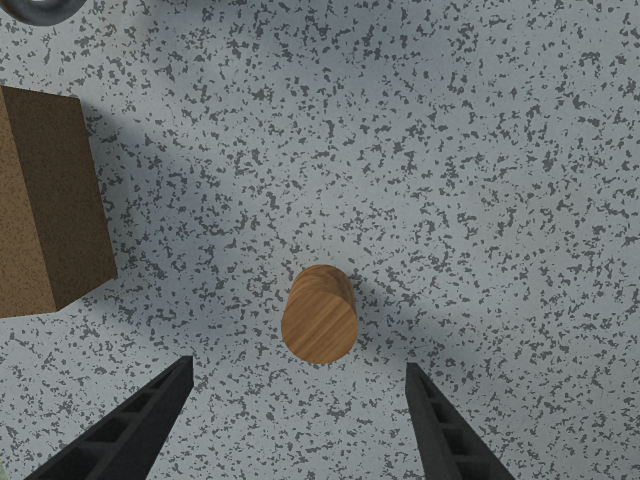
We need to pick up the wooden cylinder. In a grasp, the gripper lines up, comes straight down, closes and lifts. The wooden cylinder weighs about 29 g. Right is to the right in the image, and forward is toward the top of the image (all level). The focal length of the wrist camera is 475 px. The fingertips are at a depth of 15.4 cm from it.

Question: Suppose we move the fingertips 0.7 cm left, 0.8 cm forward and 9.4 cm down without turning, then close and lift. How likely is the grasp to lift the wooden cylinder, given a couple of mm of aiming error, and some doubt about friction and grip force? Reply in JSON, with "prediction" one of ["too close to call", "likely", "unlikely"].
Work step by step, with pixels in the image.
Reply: Open fingertips: (232, 270) and (366, 274)
Their height above the table: 1.8 cm
Way in: clear.
The fingers overlap it by 3.0 cm from their tips.
They meet a corner or a slope.
That's too steep for friction to hold.
Answer: {"prediction": "unlikely"}
